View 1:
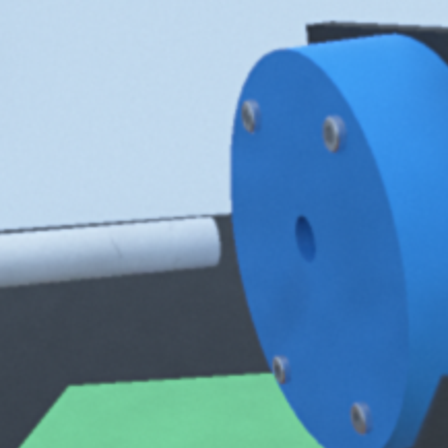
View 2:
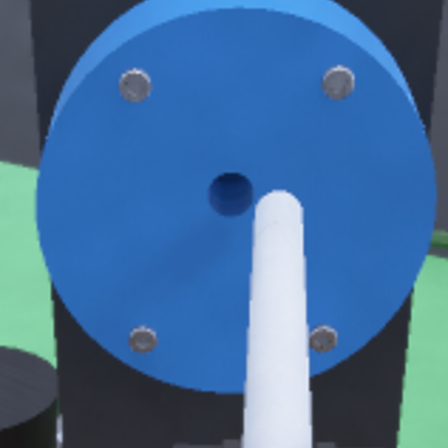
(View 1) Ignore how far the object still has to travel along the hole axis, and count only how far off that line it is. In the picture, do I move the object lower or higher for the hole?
Move it lower in the picture.
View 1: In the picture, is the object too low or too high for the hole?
It's too high in the picture.
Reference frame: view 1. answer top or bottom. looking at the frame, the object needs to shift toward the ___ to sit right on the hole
bottom
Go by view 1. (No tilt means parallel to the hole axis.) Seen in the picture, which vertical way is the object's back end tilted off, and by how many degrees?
Up, 5°
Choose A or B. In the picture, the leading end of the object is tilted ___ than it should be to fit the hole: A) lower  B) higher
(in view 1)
A
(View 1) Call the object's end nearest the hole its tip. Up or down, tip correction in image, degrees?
Up 5°
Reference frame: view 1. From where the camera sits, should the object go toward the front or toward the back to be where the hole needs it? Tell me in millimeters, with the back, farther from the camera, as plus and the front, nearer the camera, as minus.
+10 mm
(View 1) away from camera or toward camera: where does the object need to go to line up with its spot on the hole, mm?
away from camera, 10 mm
